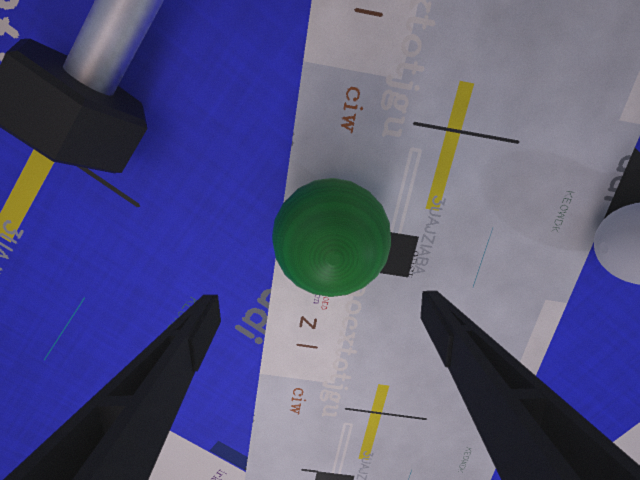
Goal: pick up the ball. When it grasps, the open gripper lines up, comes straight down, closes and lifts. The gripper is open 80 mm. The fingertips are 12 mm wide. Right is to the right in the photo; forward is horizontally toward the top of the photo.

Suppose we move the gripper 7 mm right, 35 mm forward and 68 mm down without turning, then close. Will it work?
No.
